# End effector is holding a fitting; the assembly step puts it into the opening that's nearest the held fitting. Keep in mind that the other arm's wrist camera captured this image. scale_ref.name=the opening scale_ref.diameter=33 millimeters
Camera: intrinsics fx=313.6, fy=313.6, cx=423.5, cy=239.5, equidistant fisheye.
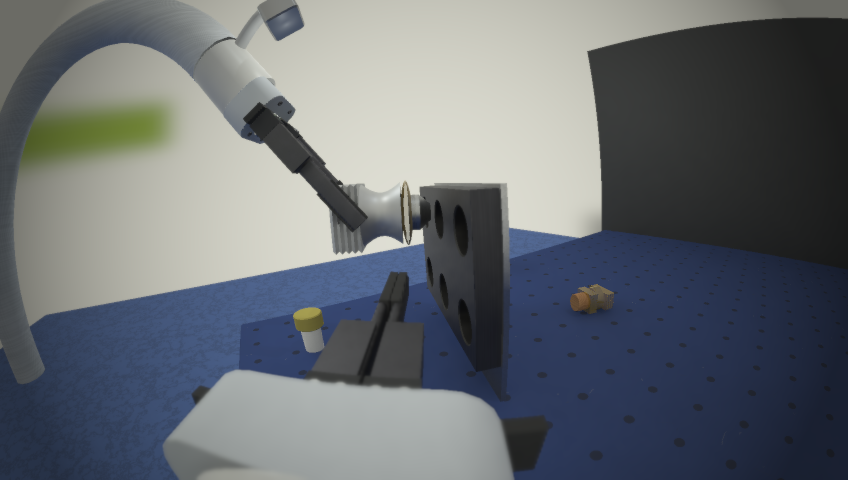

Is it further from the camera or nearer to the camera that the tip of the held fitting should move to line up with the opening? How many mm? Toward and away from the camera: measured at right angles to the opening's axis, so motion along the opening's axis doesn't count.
Can't tell exactly from this view: probably between 19 mm nearer and 1 mm nearer. A closer look or another angle would help.
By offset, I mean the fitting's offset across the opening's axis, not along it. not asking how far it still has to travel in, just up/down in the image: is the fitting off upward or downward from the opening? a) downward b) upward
b
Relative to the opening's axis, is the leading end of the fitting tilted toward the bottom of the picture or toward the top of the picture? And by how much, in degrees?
2° down
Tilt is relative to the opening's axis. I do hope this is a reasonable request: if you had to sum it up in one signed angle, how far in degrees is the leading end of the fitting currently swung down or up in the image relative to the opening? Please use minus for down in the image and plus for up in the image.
-2°
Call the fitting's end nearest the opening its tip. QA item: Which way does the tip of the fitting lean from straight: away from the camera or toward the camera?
The tip leans 6° toward the camera.
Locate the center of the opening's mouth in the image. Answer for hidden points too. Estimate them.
(438, 219)
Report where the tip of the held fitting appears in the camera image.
(430, 211)
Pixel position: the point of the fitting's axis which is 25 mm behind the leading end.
(402, 213)
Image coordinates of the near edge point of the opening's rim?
(442, 219)
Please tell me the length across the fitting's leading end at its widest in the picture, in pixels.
17
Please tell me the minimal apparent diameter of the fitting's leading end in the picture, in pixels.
1
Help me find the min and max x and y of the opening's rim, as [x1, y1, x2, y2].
[434, 200, 443, 238]
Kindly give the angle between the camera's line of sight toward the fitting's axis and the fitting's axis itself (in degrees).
86
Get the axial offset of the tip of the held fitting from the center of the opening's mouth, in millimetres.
5
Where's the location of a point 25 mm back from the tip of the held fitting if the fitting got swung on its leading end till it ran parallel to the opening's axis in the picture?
(402, 214)
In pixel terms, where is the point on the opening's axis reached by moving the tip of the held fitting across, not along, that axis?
(433, 220)
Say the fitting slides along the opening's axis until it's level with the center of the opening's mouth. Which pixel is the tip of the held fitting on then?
(435, 210)
